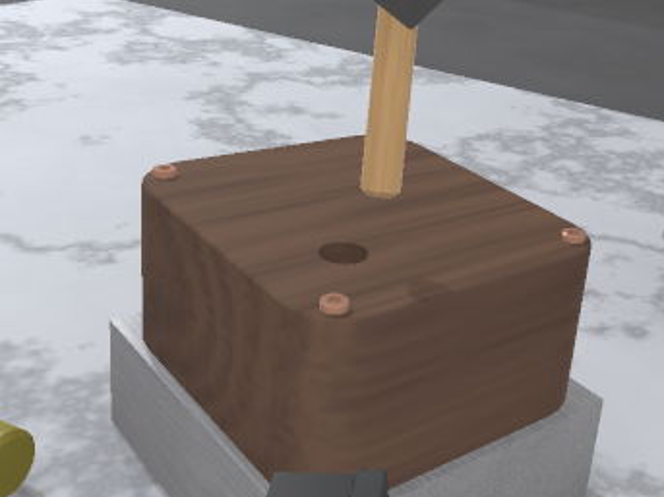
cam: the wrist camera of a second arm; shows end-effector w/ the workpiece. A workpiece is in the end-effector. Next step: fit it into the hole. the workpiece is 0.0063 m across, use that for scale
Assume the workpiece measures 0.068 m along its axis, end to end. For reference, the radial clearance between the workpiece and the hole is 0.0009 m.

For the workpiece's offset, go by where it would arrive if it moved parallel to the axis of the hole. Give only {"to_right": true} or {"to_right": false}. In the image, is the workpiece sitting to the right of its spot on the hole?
{"to_right": true}

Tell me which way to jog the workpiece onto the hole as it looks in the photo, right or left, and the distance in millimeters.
Left, 4.9 millimeters

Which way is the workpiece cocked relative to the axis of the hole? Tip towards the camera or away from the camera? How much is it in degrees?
13 deg towards

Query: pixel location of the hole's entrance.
[343, 253]

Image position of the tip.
[380, 195]

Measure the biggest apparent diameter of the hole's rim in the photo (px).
51

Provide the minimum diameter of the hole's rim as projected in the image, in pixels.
22

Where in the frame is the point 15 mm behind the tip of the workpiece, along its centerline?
[389, 99]

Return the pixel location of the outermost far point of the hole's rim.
[344, 242]

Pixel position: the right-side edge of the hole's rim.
[368, 254]

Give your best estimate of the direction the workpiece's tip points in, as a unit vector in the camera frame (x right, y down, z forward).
[-0.11, 0.99, 0.11]

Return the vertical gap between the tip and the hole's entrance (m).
0.0105

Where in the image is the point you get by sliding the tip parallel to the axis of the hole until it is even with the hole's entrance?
[374, 256]

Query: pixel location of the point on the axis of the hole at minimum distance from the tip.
[348, 191]
